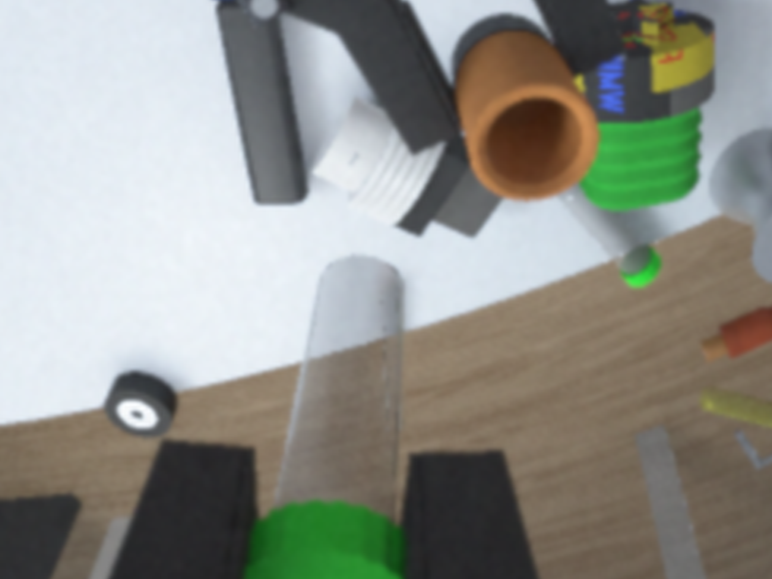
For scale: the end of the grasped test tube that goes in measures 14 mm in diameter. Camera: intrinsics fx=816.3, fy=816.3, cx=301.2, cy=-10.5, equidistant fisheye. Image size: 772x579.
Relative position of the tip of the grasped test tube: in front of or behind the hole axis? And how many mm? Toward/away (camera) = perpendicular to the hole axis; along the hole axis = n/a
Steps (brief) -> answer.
Tip at [361, 286], hole at [535, 145]
Gap along the axis ≈ 14.1 mm
Pushed straight in, it lands at [363, 239]
Its miss has a component of 63.9 px away from the viewer
Scale that way ≈ 5.02 px/mm
Offset = 63.9 / 5.02 = 12.7 mm
Answer: 12.7 mm behind
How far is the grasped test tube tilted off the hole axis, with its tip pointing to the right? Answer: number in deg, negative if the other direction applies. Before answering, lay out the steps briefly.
Tip at [361, 286]
50 mm back along its center line: [330, 540]
If it were straight, that would be at [350, 542]
The difference has a component of 18.6 px to the left
At about 8.91 px/mm, that's 18.6 / 8.91 = 2.1 mm
Its back end leans asin(2.1 / 50) = 2° that way, so its tip points to the right
Answer: 2
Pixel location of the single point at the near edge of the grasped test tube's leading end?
[354, 255]
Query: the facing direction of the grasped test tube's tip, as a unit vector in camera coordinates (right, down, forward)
[0.13, -0.27, 0.95]
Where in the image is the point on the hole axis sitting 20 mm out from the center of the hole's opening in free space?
[559, 207]
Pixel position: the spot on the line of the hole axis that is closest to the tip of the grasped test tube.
[552, 187]
